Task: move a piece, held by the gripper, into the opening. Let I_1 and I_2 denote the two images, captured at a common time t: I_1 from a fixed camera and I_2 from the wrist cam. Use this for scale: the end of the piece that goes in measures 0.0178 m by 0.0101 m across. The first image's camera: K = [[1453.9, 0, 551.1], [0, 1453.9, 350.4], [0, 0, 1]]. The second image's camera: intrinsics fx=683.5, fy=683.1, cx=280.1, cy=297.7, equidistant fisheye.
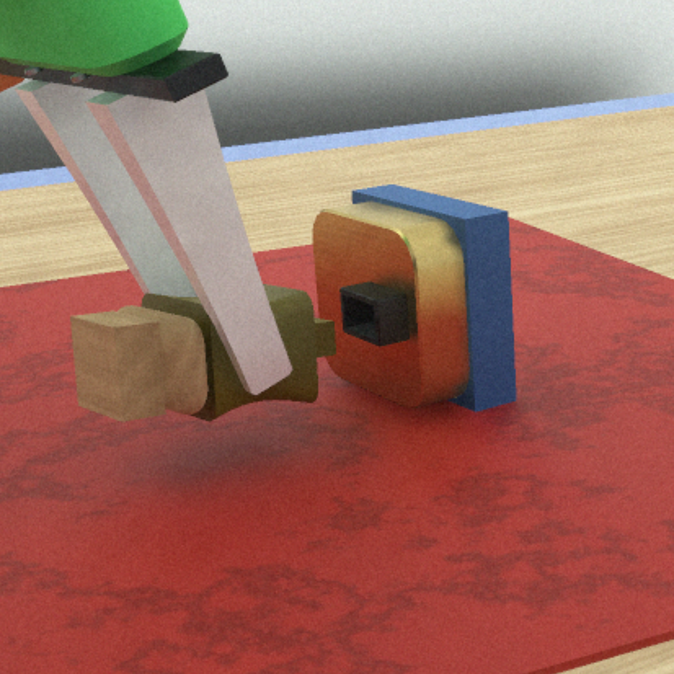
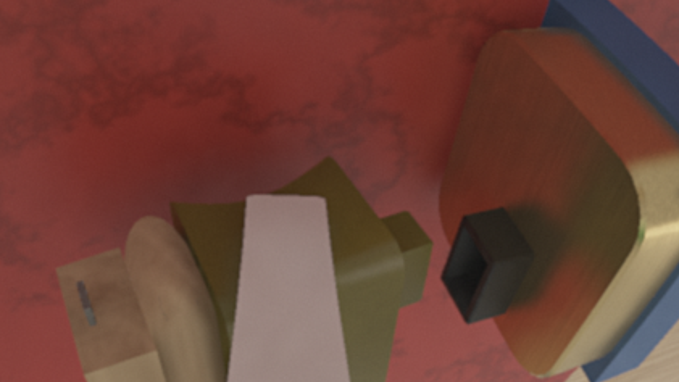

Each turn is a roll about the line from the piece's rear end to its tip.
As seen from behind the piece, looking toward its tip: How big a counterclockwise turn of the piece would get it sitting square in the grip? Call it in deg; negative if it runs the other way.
-4.5
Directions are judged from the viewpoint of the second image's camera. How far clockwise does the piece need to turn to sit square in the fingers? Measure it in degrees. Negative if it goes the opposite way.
4.5
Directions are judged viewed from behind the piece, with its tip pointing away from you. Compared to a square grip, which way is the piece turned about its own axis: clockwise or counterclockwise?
Counterclockwise
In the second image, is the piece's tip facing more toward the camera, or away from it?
Away
